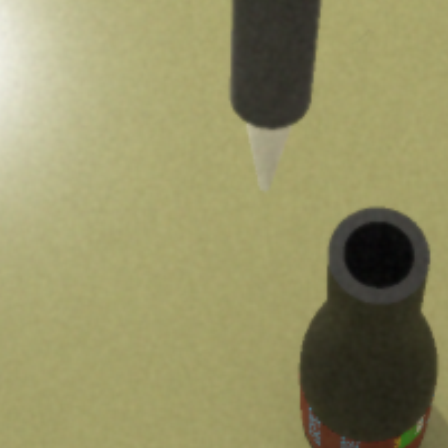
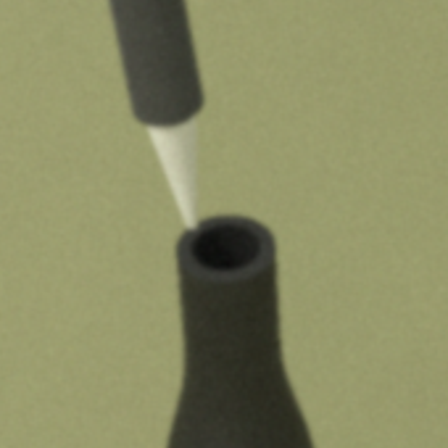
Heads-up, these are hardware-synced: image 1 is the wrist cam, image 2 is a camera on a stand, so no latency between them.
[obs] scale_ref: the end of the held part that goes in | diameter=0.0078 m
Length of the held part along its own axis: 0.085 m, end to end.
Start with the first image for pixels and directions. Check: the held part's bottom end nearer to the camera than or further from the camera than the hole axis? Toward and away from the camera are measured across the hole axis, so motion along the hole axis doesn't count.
further
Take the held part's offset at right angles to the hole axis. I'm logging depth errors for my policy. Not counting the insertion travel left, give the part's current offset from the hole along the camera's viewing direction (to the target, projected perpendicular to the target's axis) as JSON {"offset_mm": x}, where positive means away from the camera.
{"offset_mm": 2}
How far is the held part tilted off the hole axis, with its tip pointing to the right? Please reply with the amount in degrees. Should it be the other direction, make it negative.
-4
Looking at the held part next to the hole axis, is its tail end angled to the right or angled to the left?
right
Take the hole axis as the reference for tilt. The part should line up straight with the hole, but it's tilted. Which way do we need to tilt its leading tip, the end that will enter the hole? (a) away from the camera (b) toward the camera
a
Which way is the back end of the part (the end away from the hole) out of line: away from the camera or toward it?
Away from the camera
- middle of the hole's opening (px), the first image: x=378, y=254
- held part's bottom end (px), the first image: x=264, y=186
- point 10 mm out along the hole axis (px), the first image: x=381, y=228
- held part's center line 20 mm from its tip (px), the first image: x=269, y=106
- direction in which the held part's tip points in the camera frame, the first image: [-0.05, 0.68, 0.73]
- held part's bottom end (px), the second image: x=192, y=225
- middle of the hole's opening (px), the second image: x=225, y=247
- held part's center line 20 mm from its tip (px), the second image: x=170, y=118
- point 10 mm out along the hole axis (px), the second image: x=222, y=201
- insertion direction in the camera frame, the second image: [0.02, 0.76, 0.65]
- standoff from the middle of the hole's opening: 20 mm
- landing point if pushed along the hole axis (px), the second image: x=200, y=322
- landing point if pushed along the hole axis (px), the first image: x=269, y=242
